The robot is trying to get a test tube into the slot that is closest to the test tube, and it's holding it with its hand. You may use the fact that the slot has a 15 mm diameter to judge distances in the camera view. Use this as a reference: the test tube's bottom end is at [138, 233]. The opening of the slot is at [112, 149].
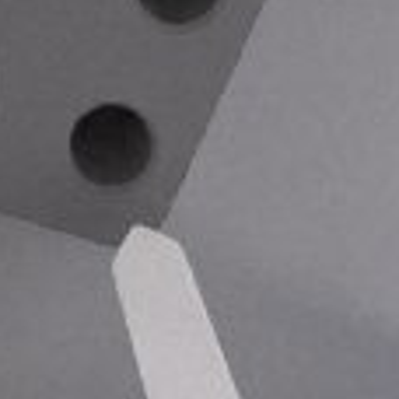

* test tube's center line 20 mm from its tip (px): [161, 302]
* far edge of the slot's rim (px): [124, 186]
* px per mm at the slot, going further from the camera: 5.4
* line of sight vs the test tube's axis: 30.7 deg
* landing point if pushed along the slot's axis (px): [114, 158]
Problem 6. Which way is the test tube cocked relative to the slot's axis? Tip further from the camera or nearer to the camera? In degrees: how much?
0.0 deg
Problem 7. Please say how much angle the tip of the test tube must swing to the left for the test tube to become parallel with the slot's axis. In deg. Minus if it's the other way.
-0.1
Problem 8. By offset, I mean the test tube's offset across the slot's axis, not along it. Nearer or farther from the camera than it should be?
farther
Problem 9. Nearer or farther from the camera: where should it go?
nearer
